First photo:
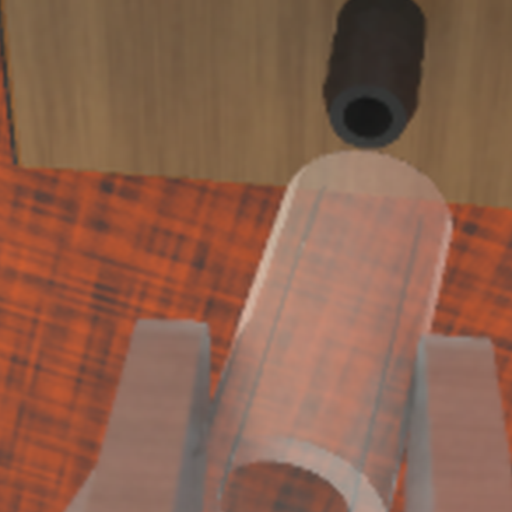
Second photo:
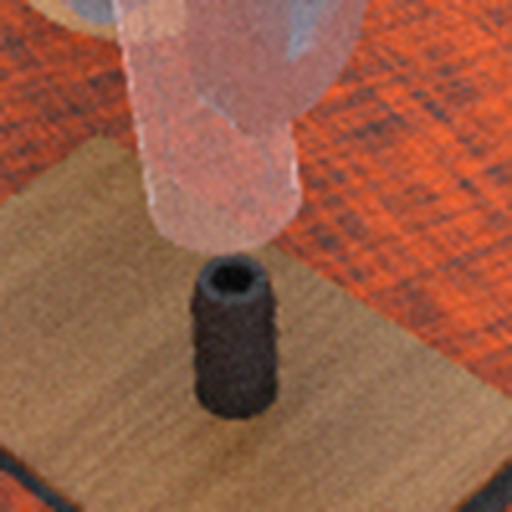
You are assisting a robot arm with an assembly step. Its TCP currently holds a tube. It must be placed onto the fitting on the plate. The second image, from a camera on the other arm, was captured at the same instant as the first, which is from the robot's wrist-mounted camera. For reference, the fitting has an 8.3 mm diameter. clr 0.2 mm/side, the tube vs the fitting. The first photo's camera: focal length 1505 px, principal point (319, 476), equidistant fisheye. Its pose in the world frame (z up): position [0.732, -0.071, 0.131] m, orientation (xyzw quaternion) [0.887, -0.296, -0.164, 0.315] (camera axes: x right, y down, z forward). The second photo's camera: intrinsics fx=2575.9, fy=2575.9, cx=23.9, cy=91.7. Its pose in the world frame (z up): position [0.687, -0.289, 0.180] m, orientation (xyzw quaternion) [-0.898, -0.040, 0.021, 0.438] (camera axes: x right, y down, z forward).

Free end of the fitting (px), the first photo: (367, 117)
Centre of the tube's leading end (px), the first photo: (367, 217)
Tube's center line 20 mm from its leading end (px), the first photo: (315, 397)
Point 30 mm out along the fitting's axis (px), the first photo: (330, 362)
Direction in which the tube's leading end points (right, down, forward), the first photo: [0.20, -0.73, 0.65]
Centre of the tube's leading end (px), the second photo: (225, 204)
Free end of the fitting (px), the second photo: (232, 278)
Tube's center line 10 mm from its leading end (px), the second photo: (212, 119)
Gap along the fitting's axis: 11.6 mm
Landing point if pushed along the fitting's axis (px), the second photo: (229, 293)
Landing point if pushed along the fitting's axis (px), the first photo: (379, 134)
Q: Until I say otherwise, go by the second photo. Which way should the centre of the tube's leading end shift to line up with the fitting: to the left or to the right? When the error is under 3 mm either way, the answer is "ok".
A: ok
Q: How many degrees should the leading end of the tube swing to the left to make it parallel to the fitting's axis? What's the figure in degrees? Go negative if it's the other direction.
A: 5
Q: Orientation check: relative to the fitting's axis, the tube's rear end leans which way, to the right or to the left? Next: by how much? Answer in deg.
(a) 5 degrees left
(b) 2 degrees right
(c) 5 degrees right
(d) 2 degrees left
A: a
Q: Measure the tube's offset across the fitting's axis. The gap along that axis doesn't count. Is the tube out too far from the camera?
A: No
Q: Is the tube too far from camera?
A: No
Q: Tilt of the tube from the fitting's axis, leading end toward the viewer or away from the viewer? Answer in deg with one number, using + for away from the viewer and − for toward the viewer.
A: -3
